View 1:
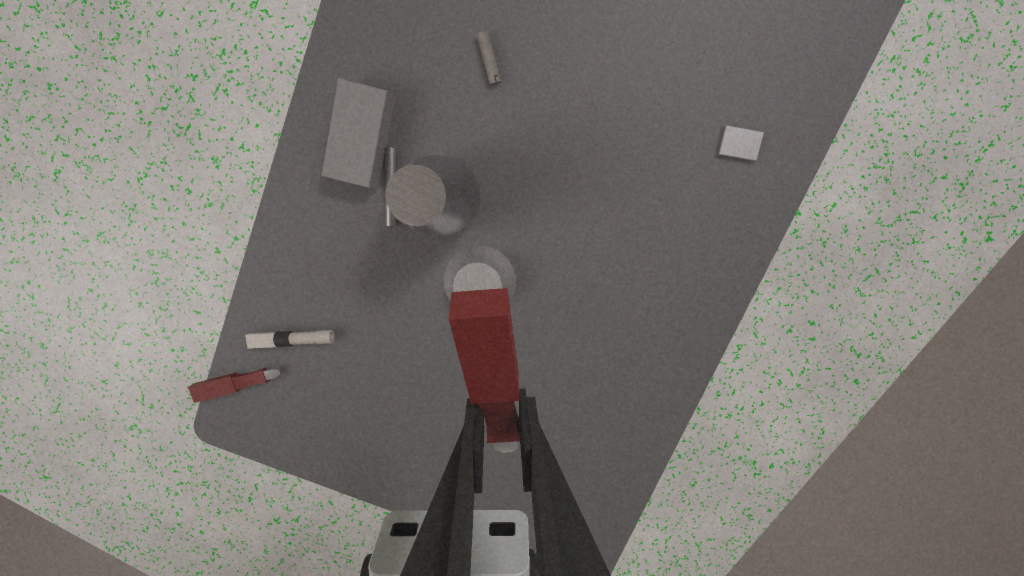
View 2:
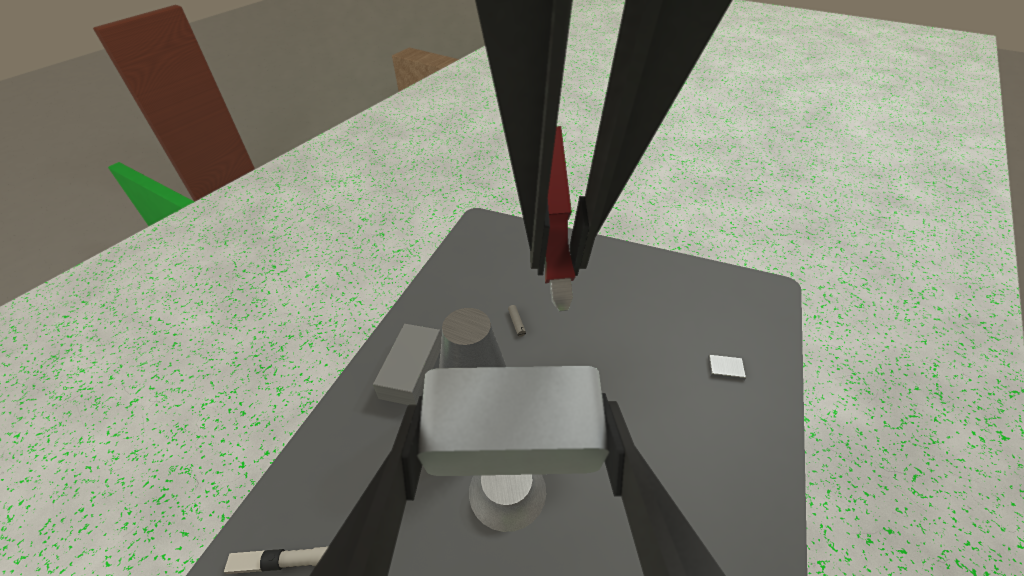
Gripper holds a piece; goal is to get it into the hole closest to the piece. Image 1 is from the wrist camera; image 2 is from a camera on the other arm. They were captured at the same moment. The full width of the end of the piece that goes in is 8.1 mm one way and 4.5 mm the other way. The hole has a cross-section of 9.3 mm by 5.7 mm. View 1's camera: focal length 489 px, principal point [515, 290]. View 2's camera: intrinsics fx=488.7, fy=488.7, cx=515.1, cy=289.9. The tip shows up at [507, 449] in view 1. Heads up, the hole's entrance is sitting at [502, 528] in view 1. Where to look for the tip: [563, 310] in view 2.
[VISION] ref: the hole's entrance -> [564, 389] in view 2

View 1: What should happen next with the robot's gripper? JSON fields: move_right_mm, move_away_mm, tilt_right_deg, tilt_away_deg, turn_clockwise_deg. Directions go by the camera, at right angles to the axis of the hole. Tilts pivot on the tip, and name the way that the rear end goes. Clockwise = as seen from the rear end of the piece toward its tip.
{"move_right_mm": -2.4, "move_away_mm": -3.1, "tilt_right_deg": 5, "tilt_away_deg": 23, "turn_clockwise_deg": 0}
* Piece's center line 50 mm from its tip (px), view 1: [491, 366]
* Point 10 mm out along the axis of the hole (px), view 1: [501, 508]
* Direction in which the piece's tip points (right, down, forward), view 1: [0.08, 0.71, 0.70]
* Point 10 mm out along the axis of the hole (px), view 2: [562, 363]
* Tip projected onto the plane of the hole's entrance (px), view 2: [570, 392]
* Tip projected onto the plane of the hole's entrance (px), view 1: [508, 522]
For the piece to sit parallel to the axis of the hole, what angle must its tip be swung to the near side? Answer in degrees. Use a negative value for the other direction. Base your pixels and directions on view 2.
24
